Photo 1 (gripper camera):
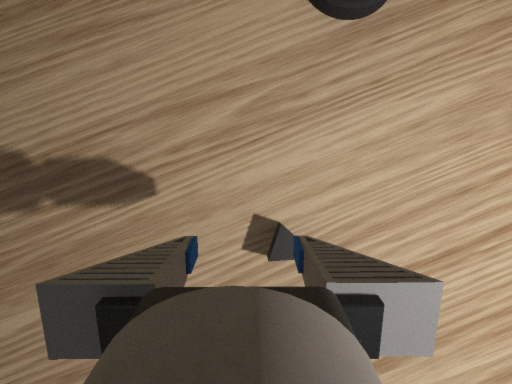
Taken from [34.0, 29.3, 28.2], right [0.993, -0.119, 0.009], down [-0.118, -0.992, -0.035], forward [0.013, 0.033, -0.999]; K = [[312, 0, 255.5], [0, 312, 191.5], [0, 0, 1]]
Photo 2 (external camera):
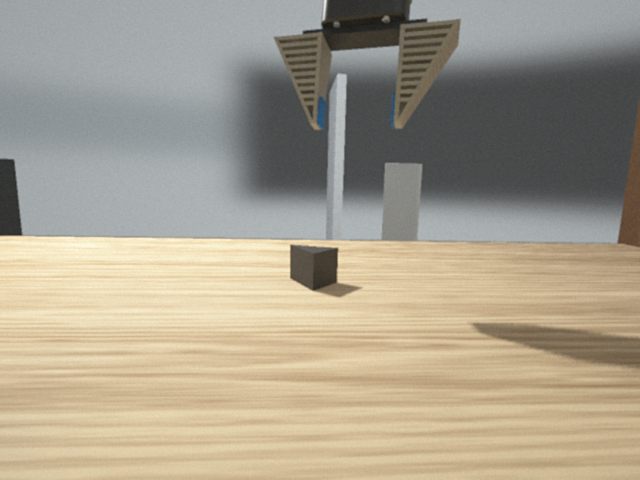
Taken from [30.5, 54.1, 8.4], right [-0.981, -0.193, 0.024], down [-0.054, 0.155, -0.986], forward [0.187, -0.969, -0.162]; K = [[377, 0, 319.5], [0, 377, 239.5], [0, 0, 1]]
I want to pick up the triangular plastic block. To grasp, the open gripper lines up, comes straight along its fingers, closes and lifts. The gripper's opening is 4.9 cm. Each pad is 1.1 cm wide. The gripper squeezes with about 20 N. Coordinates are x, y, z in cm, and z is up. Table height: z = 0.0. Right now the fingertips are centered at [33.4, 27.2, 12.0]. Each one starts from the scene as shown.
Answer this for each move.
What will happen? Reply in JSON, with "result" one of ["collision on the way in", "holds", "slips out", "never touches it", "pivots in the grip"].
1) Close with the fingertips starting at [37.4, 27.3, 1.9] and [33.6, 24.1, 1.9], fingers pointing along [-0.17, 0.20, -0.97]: {"result": "holds"}
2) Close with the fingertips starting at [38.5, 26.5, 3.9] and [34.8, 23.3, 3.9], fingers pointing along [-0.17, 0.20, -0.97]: {"result": "never touches it"}
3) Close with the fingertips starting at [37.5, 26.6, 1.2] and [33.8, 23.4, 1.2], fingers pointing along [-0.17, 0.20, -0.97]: {"result": "holds"}
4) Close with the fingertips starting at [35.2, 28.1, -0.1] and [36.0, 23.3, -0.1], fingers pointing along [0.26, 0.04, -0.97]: {"result": "collision on the way in"}
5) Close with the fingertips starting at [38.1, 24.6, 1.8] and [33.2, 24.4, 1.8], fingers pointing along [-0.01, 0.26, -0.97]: {"result": "collision on the way in"}
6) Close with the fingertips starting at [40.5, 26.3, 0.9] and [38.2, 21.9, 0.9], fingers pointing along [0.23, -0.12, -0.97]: {"result": "holds"}
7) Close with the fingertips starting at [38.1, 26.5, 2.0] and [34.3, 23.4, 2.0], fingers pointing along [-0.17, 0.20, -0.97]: {"result": "holds"}
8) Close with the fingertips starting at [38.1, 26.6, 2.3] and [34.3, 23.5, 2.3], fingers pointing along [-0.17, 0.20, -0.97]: {"result": "holds"}
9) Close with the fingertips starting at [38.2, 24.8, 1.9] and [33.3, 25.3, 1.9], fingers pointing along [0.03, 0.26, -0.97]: {"result": "collision on the way in"}
